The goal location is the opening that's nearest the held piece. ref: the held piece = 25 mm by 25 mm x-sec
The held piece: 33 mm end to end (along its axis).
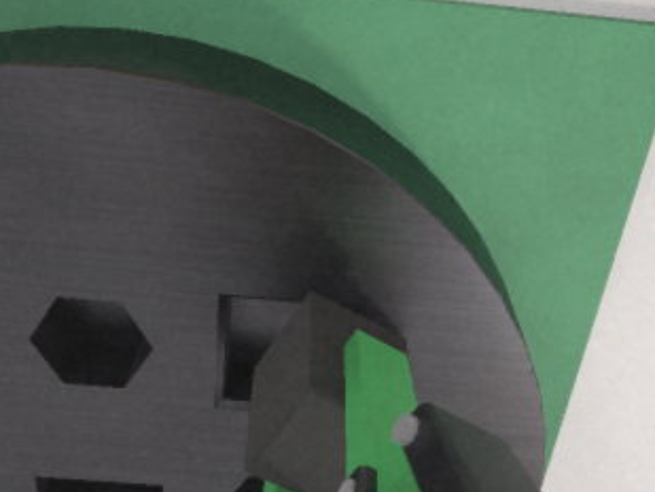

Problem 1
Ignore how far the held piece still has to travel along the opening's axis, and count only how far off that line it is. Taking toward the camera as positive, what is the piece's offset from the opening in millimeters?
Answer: 3.1 mm
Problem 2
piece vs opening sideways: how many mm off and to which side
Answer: 9.4 mm, right
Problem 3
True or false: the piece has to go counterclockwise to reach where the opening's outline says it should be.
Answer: True.
